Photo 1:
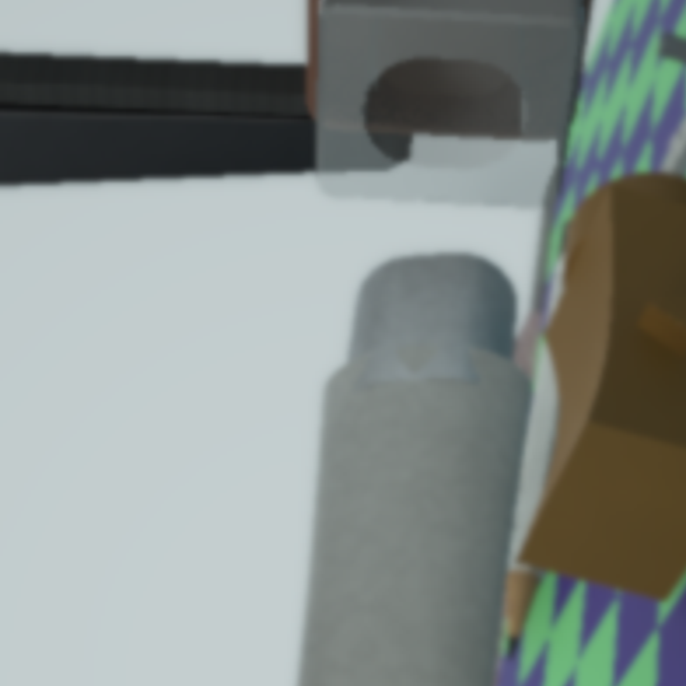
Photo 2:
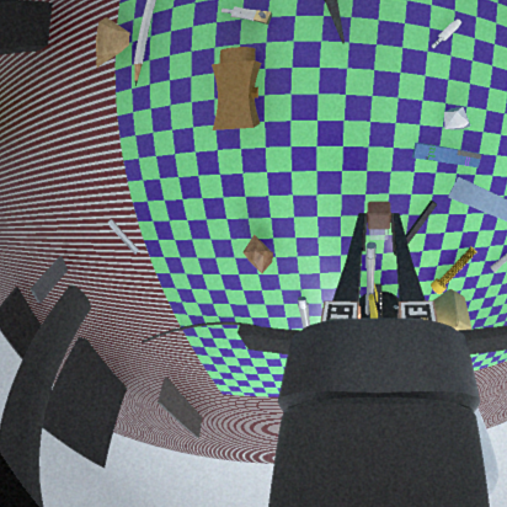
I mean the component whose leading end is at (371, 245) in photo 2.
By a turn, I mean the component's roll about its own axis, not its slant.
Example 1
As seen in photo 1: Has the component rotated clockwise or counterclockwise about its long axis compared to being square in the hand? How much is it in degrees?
counterclockwise, 12°
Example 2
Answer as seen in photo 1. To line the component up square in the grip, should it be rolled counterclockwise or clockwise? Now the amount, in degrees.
clockwise, 12°
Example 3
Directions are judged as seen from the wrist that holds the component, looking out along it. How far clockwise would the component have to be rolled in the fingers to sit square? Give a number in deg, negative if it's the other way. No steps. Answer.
12
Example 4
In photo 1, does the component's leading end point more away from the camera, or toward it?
away
